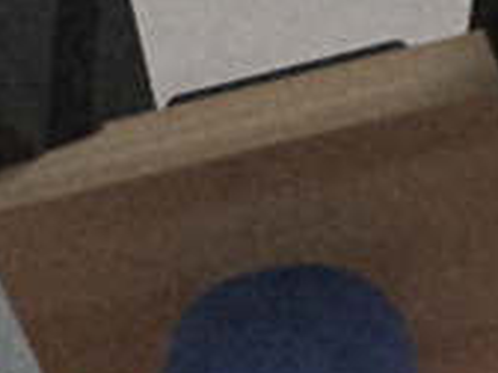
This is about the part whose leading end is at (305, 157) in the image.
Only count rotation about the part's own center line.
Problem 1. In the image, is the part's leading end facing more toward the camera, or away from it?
Away
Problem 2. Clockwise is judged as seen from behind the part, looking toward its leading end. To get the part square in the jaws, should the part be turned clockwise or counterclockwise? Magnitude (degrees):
Clockwise, 13.2 degrees
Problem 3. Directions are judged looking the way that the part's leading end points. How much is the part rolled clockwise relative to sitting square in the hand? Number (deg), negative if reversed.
-13.2
